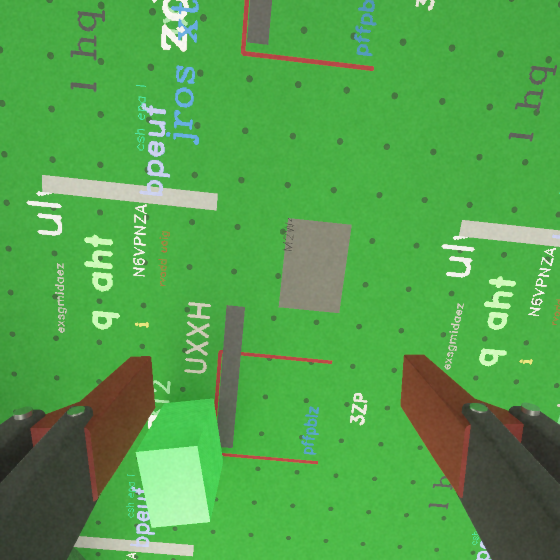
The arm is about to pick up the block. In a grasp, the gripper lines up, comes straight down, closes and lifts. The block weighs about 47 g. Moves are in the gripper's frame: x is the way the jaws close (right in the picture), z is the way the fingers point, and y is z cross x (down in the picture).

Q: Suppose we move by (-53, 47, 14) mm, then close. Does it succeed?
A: Yes

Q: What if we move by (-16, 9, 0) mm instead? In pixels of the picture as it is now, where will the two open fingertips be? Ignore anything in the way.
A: (116, 401) and (363, 399)

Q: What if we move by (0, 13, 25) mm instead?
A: (172, 383) and (382, 382)

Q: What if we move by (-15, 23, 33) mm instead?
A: (149, 393) and (348, 392)

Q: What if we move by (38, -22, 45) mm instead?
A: (251, 304) and (446, 303)
